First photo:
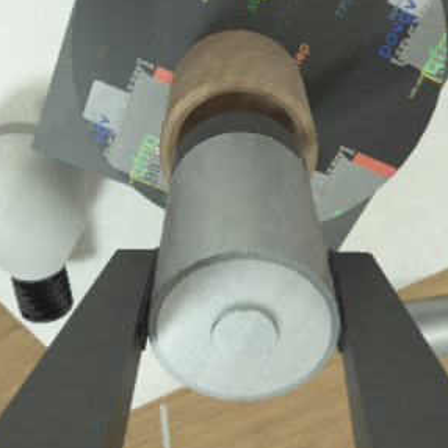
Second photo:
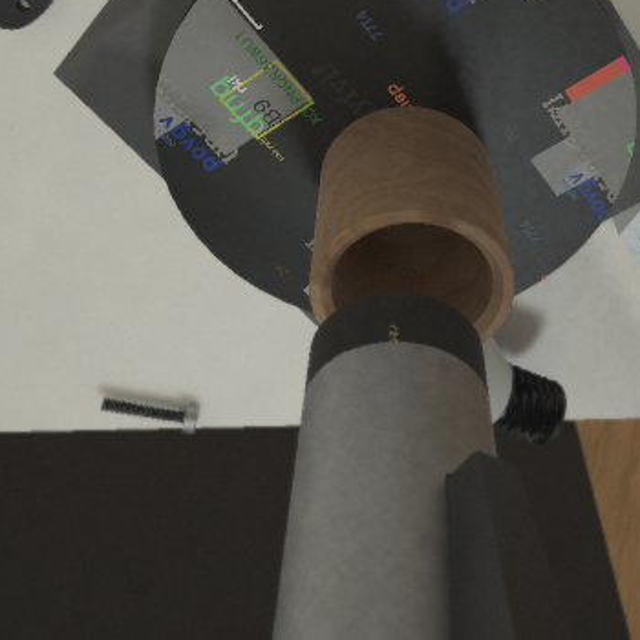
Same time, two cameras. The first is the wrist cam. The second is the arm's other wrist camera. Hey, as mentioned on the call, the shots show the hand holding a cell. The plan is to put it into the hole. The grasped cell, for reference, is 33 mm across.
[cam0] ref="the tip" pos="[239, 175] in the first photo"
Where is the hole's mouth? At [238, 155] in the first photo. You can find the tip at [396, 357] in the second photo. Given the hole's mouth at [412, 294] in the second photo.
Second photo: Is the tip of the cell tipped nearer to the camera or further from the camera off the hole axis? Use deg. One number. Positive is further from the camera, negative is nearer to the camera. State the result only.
1
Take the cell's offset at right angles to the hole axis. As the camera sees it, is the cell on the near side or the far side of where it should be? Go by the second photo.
the near side
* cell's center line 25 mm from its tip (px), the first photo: [241, 226]
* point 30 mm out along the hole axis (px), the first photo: [239, 210]
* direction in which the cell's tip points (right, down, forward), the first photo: [-0.03, -0.55, 0.83]
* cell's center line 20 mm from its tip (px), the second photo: [396, 444]
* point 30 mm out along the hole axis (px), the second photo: [418, 407]
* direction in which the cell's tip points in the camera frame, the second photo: [0.00, -0.51, 0.86]
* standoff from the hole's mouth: 20 mm
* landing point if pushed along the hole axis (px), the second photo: [394, 286]
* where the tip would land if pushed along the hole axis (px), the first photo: [238, 140]
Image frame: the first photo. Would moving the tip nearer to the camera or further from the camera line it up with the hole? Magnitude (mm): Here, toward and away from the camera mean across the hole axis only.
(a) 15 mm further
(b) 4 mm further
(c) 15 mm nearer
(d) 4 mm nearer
b
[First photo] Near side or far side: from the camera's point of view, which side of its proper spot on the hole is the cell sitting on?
Near side
